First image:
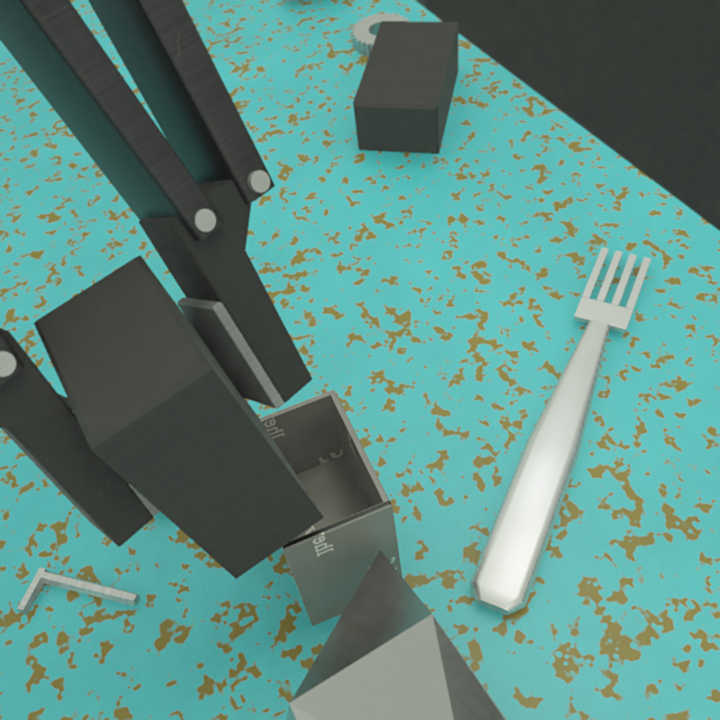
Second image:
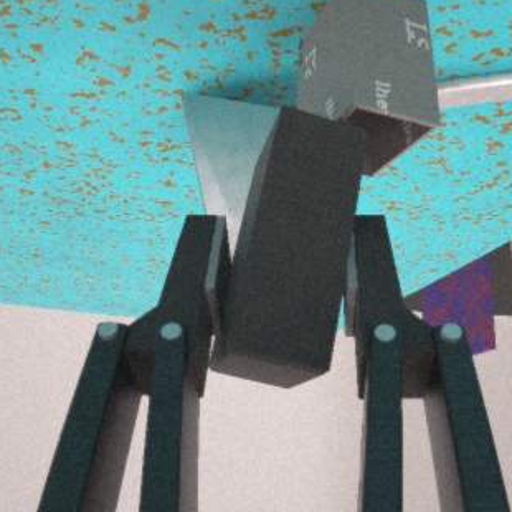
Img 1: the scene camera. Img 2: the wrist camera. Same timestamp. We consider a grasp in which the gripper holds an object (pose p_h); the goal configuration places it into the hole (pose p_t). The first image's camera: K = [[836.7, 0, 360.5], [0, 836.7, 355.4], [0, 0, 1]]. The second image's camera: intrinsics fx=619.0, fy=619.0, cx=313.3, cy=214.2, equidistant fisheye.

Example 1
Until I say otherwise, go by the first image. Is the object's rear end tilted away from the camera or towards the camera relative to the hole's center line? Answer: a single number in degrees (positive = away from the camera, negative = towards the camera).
-1
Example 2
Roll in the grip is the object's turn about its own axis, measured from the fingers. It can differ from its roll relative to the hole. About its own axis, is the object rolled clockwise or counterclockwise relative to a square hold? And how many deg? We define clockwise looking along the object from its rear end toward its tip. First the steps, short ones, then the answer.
Across its tip, its midline runs from (211, 520) to (286, 468)
Square in the fingers, that would run from (217, 529) to (279, 461)
So it's rolled about 16° clockwise
Answer: 16 deg clockwise
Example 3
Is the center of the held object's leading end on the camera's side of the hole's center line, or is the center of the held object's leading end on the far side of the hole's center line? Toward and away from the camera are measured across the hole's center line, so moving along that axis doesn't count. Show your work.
The first image: tip at (249, 494), hole at (310, 463)
The second image: tip at (308, 145), hole at (364, 145)
Let g be the gap along the axis, d the offset away from the first image's camera, and s the offset to the right in the first image
s ≈ -17.4 mm
In the first image it looks -3.3 mm out along the axis: 0.55 g + 0.83 d + 0.06 s = -3.3
In the second image it looks -0.4 mm out along the axis: 0.89 g - 0.39 d + 0.25 s = -0.4
Solving: g = 2.5 mm, d = -4.4 mm
Answer: Camera's side
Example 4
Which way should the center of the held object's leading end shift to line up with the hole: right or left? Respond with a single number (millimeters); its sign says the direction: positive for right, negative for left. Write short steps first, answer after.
Tip at (249, 494), hole at (310, 463)
Gap along the axis ≈ 2.5 mm
Pushed straight in, it lands at (251, 499)
Its miss has a component of 67.6 px left
Scale that way ≈ 3.88 px/mm
Offset = 67.6 / 3.88 = 17.4 mm
Answer: 17.4
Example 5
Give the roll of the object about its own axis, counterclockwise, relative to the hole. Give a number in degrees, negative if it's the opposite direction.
8
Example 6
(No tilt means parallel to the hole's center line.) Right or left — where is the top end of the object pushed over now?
It is pushed over to the left.
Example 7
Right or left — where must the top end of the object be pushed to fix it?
It must be pushed to the right.
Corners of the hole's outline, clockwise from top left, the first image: (243, 428), (330, 394), (383, 502), (287, 542)
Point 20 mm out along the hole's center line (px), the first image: (298, 420)
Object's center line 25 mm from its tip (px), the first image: (209, 449)
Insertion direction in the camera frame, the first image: [0.10, 0.63, 0.77]
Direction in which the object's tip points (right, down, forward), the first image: [0.26, 0.55, 0.79]
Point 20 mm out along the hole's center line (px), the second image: (367, 204)
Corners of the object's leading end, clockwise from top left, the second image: (285, 105), (363, 129), (327, 180), (260, 160)
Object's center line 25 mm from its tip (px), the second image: (293, 220)
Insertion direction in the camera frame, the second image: [0.00, -0.93, 0.36]
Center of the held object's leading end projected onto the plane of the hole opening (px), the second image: (308, 138)
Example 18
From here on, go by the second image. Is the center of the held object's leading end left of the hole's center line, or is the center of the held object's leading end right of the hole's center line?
Left
